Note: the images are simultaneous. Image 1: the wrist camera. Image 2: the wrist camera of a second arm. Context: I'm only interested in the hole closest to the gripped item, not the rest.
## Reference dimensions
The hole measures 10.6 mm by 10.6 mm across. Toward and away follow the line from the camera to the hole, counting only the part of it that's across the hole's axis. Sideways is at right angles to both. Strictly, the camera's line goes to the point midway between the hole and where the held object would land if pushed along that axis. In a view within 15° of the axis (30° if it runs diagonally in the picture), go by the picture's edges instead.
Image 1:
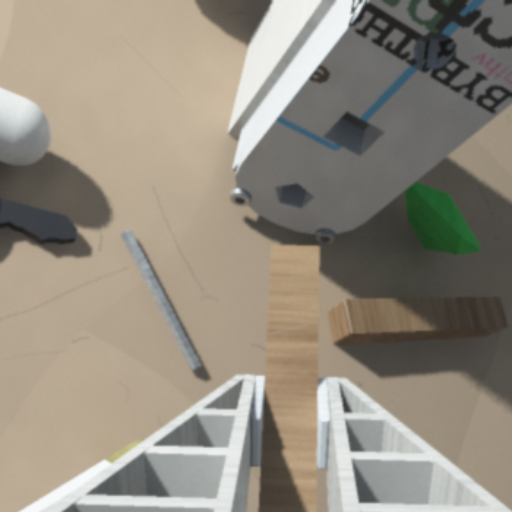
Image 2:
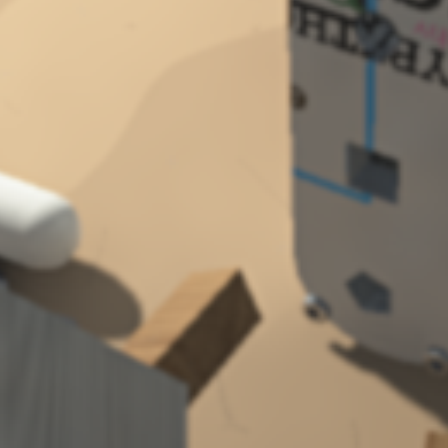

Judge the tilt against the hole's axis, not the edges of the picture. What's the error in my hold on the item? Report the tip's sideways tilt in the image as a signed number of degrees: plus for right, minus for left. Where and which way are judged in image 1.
-7.6°
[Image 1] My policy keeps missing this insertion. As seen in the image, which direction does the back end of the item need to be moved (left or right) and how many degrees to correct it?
Left, 7.6 degrees
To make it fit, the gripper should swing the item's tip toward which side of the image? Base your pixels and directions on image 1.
Right
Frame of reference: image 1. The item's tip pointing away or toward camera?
away
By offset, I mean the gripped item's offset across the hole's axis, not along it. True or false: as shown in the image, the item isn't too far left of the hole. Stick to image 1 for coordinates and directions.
False
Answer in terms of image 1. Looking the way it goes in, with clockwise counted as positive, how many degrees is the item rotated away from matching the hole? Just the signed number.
-27.7
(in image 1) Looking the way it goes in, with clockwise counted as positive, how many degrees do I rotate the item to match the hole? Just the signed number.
+27.7
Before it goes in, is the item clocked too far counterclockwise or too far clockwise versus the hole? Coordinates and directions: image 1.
counterclockwise
